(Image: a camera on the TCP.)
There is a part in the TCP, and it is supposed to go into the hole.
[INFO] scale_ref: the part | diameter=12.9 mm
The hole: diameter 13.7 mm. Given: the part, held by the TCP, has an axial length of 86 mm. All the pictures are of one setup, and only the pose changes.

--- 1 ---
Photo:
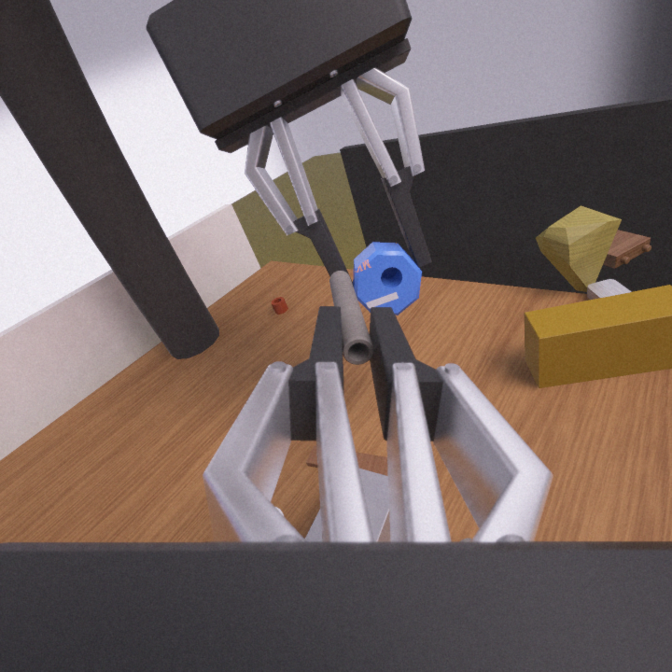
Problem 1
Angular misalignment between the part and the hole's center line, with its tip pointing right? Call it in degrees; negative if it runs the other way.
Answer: -4

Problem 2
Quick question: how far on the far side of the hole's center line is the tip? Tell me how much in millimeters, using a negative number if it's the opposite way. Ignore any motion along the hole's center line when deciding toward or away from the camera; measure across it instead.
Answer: -7.8
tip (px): x=340, y=280
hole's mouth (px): x=391, y=277

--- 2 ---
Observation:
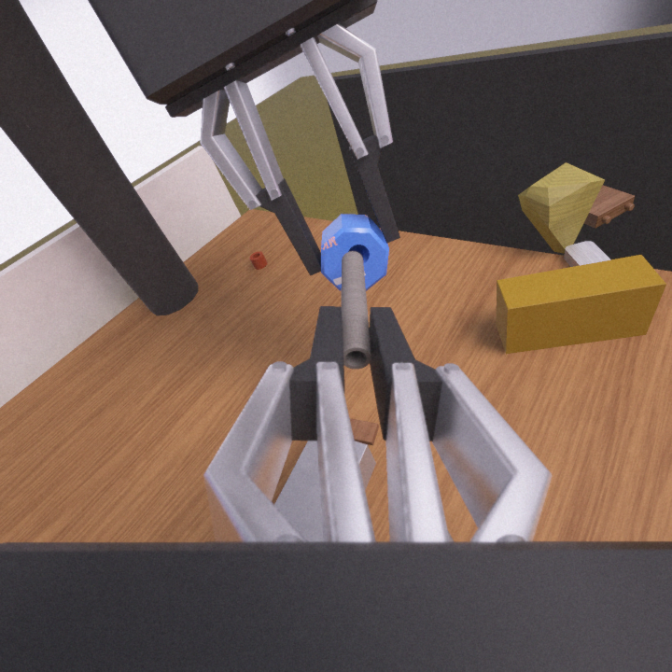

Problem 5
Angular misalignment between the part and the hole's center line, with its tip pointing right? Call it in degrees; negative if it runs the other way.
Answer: 2

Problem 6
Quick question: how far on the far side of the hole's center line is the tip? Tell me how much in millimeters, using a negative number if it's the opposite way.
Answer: -1.4
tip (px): x=352, y=261
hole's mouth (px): x=358, y=255

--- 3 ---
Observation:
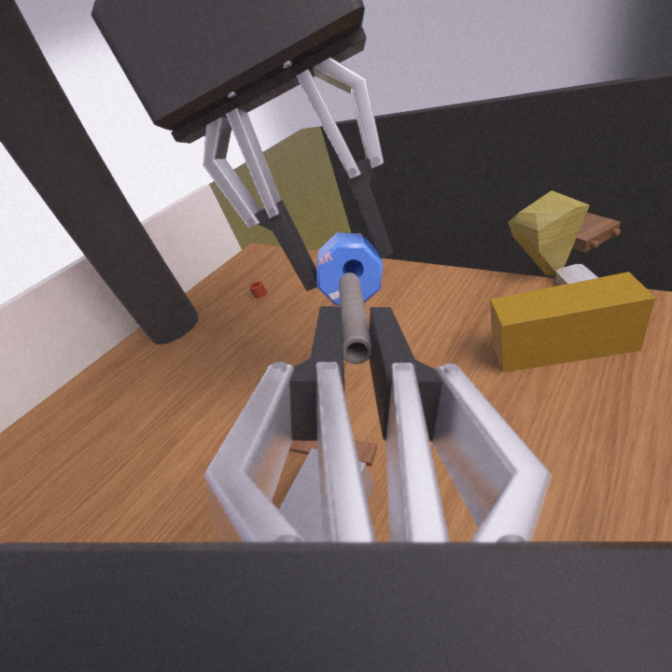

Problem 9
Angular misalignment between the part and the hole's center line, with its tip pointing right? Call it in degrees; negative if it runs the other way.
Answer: 0

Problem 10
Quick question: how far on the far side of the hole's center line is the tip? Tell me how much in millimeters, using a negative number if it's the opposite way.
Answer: 3.5
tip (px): x=349, y=282
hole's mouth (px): x=353, y=269

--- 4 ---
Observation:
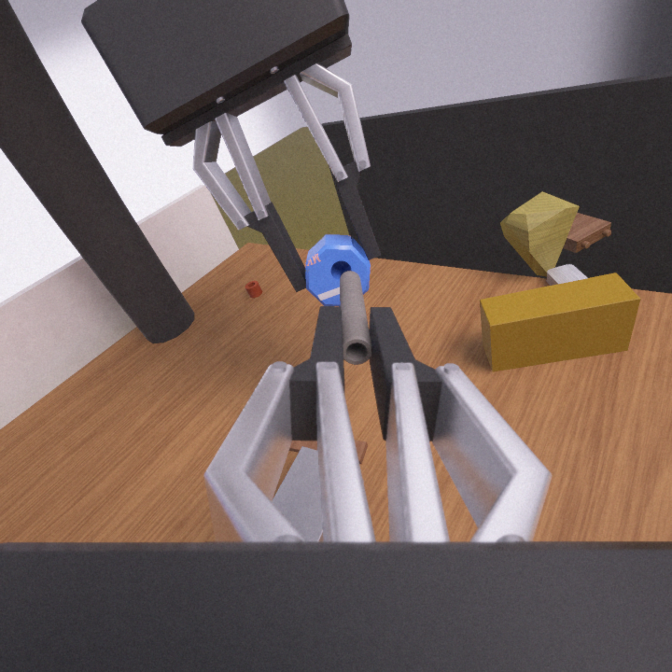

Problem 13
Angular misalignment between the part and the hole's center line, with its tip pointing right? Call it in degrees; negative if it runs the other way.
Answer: 0

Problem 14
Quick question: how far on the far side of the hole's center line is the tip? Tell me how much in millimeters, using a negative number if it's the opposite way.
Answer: 1.0
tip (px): x=350, y=280
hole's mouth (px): x=341, y=271

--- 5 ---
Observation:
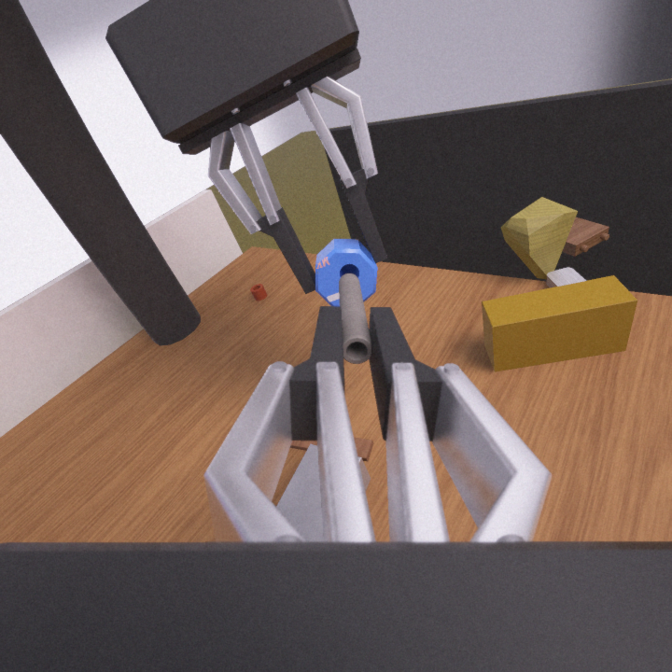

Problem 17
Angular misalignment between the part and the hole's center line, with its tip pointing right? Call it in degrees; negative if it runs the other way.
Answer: 0

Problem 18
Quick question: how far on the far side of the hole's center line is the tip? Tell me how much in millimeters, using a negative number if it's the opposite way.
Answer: -2.4
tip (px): x=349, y=283
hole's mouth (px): x=349, y=273
